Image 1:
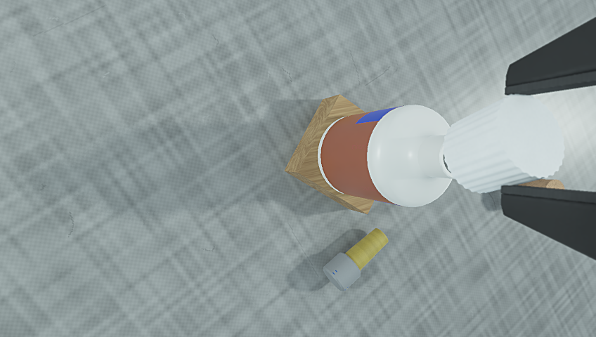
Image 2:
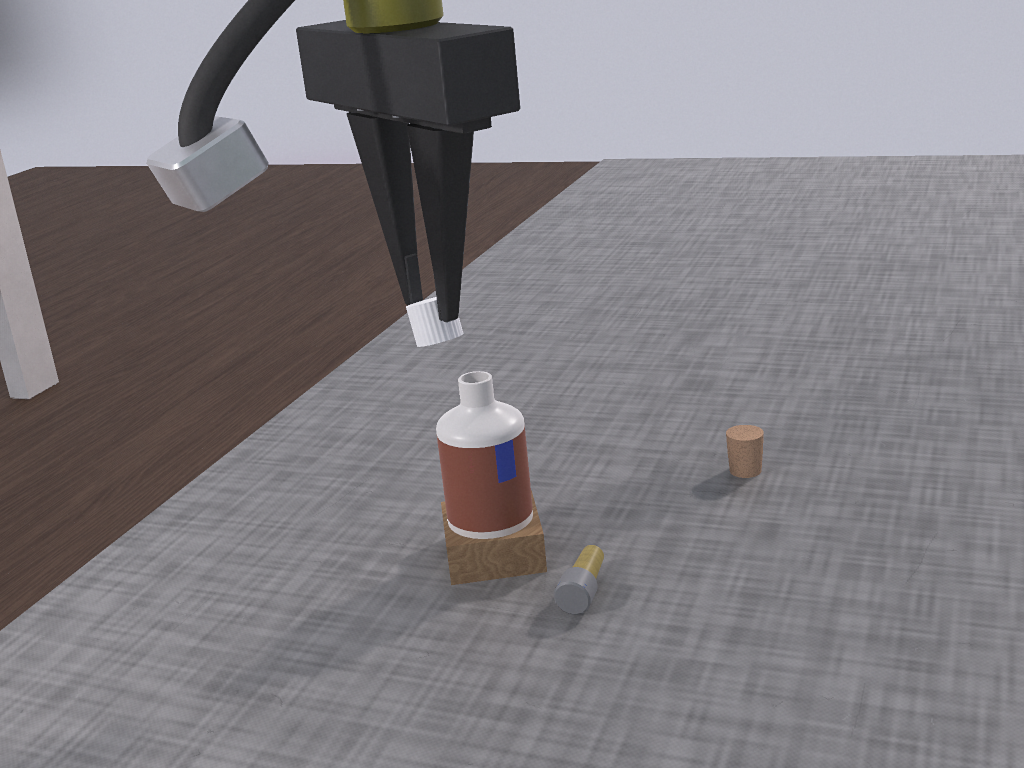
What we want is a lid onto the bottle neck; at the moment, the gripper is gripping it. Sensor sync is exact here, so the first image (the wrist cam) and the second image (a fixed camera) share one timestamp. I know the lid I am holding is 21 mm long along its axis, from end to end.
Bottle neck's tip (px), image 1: (457, 156)
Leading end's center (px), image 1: (474, 155)
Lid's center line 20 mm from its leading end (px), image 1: (529, 135)
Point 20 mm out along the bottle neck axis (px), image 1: (500, 157)
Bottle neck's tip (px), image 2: (474, 377)
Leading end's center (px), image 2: (440, 340)
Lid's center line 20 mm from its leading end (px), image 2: (429, 301)
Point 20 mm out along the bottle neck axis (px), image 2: (470, 341)
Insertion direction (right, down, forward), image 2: [0.09, 0.92, 0.38]
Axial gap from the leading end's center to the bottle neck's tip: 25.6 mm
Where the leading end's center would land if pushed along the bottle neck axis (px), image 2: (446, 387)
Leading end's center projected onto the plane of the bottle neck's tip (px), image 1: (421, 155)
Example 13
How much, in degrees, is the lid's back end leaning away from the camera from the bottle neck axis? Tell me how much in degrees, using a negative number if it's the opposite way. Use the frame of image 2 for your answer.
14
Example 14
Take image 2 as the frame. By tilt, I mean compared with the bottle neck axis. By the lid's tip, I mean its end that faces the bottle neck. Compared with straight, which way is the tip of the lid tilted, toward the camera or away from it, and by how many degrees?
Toward the camera, 14°
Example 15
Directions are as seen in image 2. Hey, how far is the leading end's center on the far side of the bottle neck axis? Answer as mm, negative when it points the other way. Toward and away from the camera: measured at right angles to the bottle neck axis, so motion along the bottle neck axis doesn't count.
-8.7
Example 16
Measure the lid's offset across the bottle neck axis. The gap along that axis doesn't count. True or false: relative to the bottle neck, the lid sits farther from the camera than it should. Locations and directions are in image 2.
False
